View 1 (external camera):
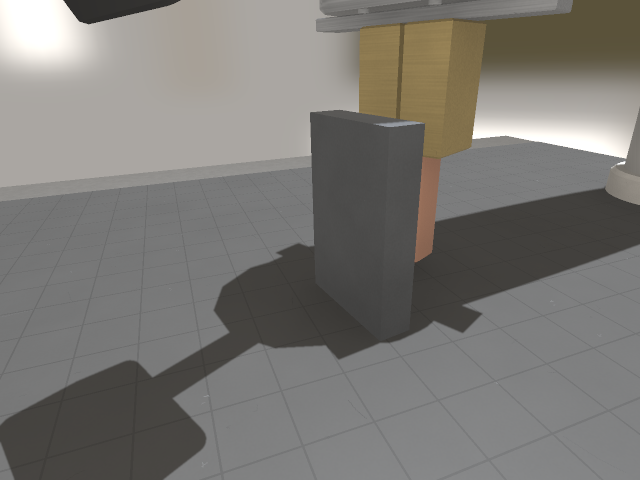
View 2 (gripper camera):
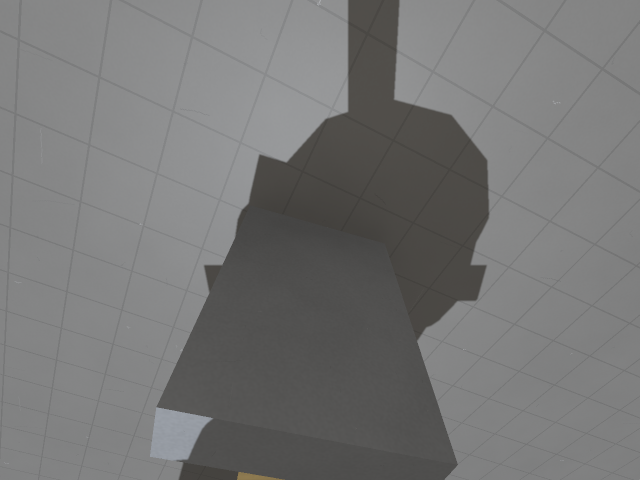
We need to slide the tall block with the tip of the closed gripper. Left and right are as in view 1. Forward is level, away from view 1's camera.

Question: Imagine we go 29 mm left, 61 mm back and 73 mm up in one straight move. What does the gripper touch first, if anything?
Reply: The tall block
